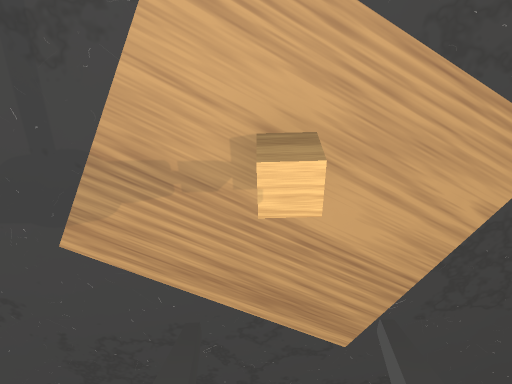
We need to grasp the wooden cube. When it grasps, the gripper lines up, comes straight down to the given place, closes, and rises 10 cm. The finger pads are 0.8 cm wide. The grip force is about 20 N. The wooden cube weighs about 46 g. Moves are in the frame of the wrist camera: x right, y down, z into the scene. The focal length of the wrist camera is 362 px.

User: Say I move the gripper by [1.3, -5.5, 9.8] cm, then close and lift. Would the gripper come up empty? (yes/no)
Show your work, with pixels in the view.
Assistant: Open fingertips: [243, 187] and [347, 185]
Their height above the table: 3.5 cm
Way in: clear.
The fingers overlap it by 0.7 cm from their tips.
Width at the pads: 4.2 cm
Once gripped, the pads press on it head-on.
Weight: about 46 g
Center of mass: [288, 174], 0.2 cm horizontally from the middle of where it's gripped
The pads can hold that.
Answer: no
